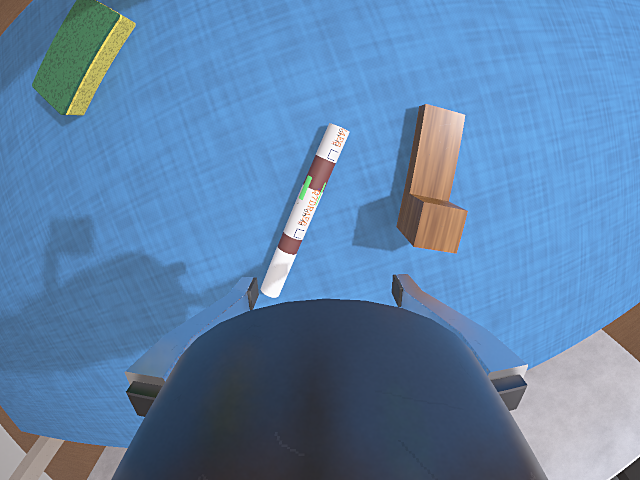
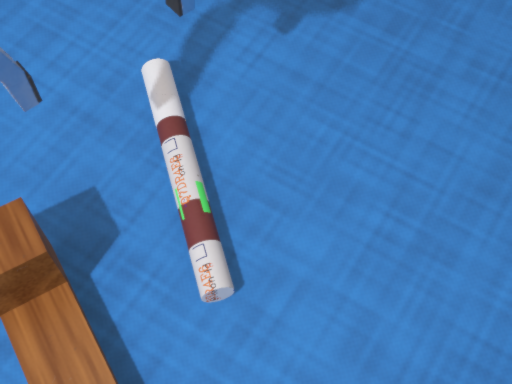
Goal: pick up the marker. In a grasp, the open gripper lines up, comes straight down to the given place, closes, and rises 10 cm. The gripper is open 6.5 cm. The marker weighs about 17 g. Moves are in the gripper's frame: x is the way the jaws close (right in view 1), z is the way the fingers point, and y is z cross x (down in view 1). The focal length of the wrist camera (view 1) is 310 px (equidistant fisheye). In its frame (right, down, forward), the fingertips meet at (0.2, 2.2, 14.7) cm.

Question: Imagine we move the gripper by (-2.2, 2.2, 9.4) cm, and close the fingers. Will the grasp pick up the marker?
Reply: Yes.

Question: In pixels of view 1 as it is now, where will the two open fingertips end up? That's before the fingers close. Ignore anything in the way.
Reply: (256, 260) and (338, 259)

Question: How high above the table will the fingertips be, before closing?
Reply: 0.6 cm

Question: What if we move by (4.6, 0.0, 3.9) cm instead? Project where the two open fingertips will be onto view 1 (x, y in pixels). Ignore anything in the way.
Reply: (346, 256) and (448, 253)

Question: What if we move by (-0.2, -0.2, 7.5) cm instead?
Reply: (275, 236) and (367, 234)

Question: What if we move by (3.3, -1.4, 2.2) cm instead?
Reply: (325, 243) and (441, 240)

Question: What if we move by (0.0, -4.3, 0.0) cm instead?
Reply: (250, 197) and (396, 194)
